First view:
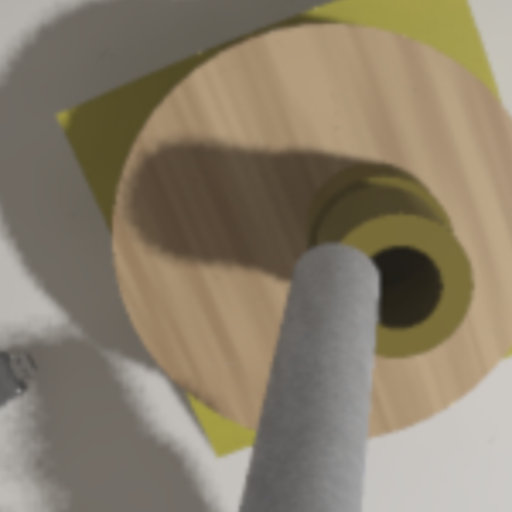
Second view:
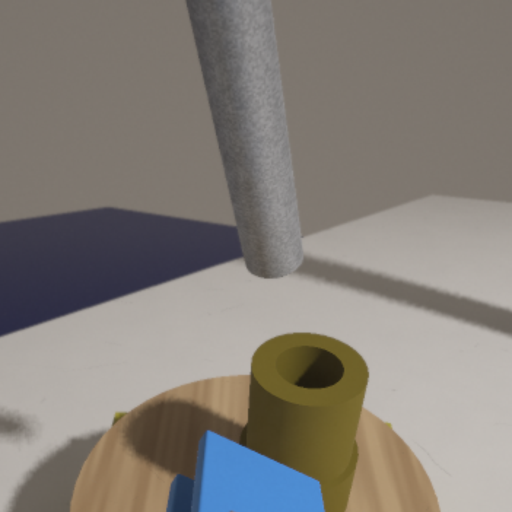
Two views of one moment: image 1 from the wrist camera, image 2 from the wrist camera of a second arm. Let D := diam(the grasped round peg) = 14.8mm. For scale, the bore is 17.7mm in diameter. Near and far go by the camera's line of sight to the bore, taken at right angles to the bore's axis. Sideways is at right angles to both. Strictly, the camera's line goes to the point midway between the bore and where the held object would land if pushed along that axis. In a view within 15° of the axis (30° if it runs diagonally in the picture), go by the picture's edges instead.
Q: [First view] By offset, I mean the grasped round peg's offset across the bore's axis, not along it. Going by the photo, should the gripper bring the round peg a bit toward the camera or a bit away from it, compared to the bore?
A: A bit away from the camera, 13 mm.
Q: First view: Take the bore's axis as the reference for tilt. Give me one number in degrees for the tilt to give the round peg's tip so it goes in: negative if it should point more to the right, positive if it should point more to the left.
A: +12.1°
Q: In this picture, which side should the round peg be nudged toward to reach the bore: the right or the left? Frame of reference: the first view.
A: It should be nudged toward the right.
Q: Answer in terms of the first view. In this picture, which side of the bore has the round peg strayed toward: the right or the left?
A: It has strayed toward the left.
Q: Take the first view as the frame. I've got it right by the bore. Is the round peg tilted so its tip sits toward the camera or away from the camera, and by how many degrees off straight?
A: Tip toward the camera, 10.6°
